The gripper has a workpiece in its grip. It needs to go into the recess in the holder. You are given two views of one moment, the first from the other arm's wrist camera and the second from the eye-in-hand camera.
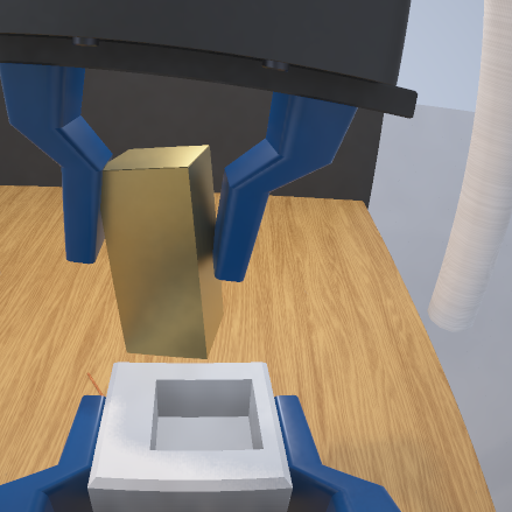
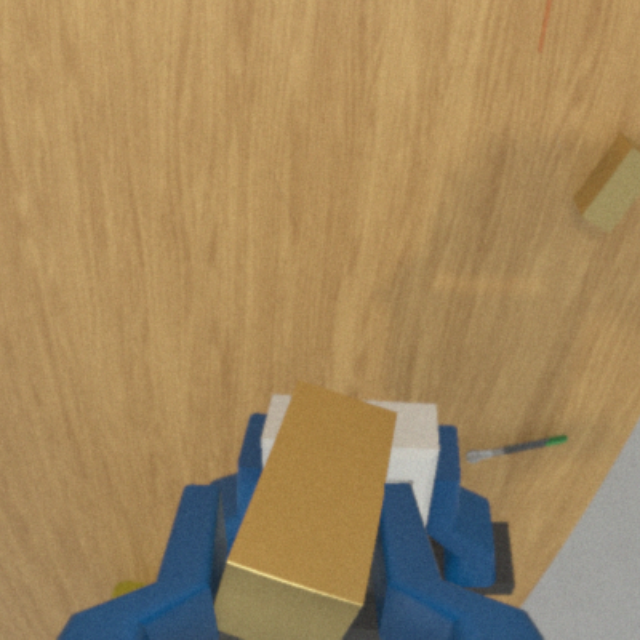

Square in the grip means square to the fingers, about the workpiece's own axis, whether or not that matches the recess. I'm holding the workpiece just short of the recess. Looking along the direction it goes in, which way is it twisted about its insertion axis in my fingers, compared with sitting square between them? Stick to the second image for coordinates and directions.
Clockwise

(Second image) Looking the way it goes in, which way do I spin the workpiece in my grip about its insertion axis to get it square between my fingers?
Counterclockwise

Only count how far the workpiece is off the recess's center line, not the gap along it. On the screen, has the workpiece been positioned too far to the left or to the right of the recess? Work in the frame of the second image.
It has been positioned too far to the left.

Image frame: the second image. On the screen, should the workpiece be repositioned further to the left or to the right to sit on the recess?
It should be repositioned further to the right.

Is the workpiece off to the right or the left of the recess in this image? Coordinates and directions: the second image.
The left

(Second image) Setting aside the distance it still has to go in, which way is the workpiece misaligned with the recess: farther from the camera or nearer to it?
Nearer

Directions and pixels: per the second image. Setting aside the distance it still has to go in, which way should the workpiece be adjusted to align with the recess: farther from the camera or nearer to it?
Farther

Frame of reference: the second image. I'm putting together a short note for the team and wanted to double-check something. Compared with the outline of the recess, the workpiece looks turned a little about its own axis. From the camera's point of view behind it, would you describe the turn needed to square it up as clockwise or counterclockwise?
Counterclockwise

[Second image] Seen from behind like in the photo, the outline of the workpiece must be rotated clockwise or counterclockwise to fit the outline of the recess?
counterclockwise

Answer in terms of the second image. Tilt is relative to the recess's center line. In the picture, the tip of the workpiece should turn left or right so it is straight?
left

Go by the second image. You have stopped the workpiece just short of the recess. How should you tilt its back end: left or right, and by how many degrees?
Right, 6°

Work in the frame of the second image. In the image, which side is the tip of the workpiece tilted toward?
Right
